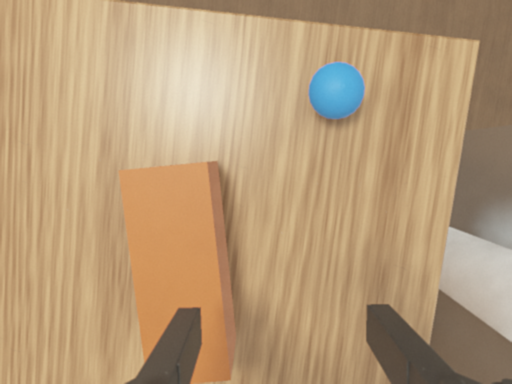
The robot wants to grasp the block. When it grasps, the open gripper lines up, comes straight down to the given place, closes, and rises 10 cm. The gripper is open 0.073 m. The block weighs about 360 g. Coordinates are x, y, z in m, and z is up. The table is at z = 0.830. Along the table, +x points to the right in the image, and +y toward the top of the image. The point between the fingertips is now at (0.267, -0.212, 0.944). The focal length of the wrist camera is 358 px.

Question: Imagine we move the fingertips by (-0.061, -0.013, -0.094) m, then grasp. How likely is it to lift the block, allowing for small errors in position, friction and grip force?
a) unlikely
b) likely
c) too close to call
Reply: b
